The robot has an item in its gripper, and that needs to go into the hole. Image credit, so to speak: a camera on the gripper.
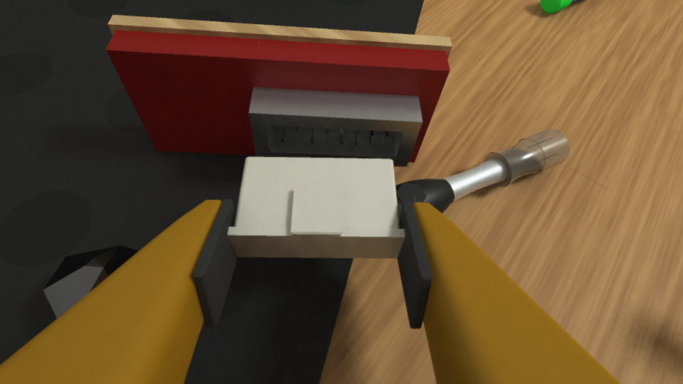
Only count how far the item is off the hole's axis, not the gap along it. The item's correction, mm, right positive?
4 mm
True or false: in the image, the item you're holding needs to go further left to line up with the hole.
False
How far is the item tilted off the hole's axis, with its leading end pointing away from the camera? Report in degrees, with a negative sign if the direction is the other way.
0.0
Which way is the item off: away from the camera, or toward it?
toward
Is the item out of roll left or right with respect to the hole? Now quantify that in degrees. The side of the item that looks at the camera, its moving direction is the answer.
2.9 degrees left
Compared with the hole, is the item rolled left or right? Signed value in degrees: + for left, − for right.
2.9
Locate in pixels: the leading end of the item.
(319, 170)
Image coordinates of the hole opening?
(334, 142)
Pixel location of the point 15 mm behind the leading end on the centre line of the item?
(318, 221)
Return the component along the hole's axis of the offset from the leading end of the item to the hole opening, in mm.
12
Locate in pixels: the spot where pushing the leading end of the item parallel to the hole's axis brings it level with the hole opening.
(321, 135)
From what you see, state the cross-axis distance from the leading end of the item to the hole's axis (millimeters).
5
